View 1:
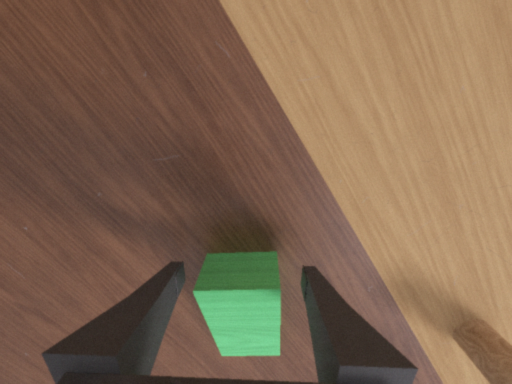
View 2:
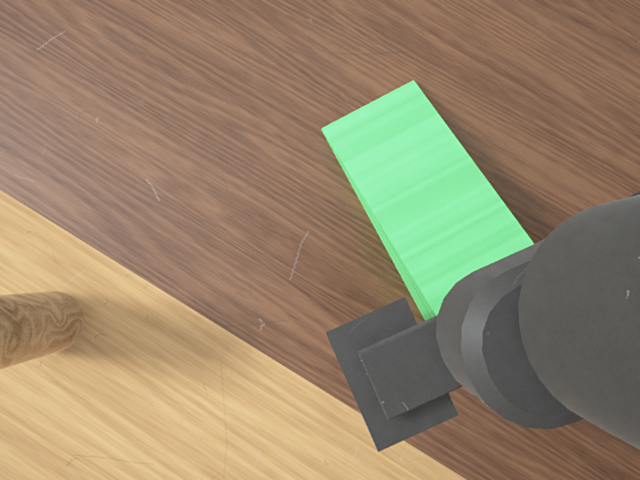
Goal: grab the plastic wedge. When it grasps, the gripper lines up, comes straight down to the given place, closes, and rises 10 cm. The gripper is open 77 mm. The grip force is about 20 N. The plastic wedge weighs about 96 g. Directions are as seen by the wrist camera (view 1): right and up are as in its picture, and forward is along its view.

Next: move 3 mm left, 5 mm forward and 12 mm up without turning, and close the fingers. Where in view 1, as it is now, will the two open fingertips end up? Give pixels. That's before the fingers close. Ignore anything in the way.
[182, 250] and [295, 254]

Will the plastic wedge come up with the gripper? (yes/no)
yes
